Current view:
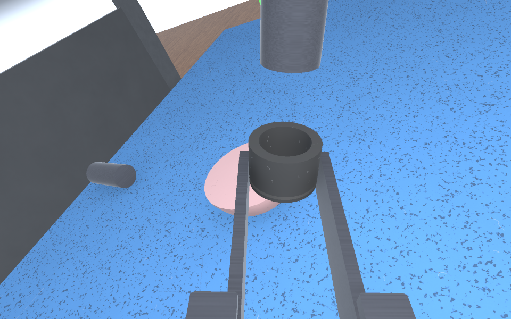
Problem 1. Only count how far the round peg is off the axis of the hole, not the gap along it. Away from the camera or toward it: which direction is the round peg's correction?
Away from the camera.
